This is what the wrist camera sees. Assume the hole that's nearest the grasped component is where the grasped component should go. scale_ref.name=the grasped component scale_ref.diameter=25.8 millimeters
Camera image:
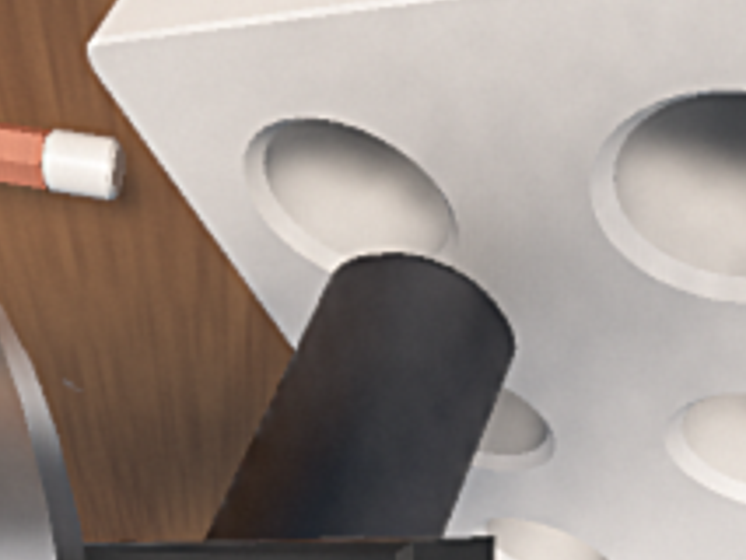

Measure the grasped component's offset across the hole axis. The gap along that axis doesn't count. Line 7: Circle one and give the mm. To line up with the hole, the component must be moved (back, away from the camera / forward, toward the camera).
Forward, toward the camera, 2 mm
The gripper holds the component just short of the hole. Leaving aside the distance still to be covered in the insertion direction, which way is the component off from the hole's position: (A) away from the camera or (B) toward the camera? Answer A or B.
A
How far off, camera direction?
2 mm too far from the camera.
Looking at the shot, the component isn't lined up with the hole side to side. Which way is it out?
Right
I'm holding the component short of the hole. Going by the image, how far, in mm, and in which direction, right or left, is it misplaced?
14 mm, right
